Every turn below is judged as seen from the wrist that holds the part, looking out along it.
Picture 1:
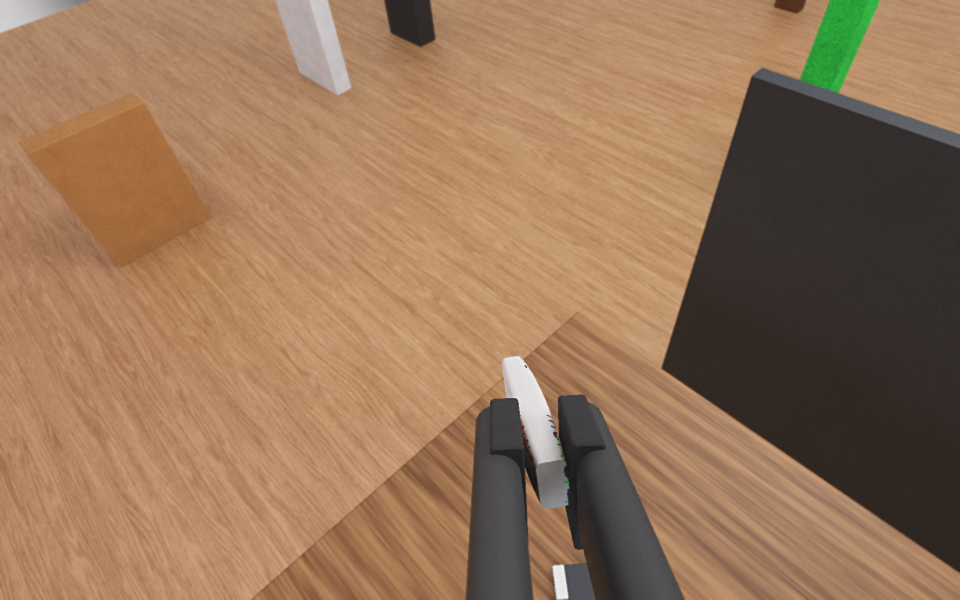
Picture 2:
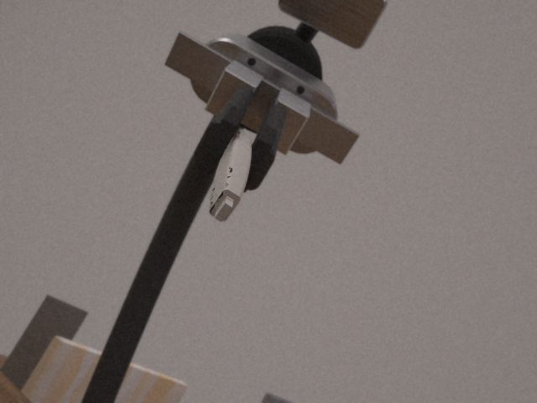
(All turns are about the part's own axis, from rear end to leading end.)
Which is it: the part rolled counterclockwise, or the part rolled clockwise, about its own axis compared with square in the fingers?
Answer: Counterclockwise
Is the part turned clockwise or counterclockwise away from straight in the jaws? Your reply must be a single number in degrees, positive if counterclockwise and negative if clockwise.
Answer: +5
